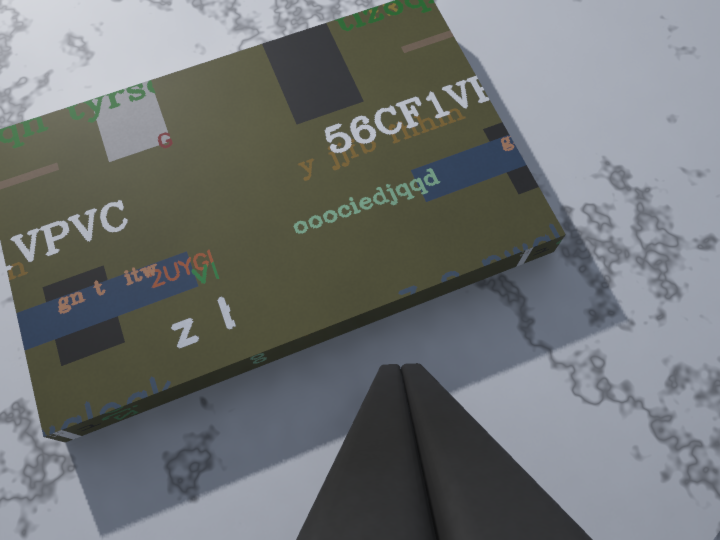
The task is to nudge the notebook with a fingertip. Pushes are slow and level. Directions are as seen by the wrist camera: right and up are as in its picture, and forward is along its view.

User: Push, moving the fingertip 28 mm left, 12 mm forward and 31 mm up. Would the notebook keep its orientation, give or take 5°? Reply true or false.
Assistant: true

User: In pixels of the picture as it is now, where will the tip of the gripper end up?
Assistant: (301, 259)

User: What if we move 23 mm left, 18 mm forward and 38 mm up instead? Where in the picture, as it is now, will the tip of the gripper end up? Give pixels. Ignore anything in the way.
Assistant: (318, 237)
